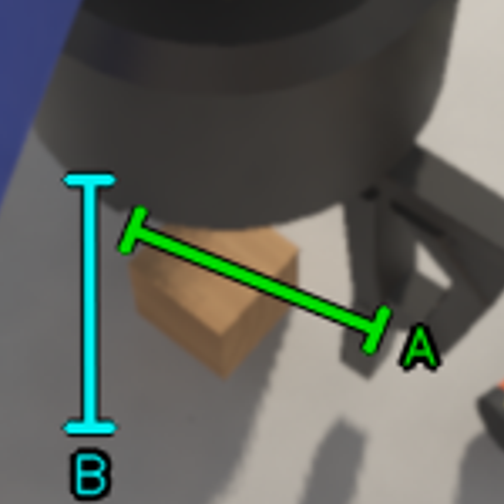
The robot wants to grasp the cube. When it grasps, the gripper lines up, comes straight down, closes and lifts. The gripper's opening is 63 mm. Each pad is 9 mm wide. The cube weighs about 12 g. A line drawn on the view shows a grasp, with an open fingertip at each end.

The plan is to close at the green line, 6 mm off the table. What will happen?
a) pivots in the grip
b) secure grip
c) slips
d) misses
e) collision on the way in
b
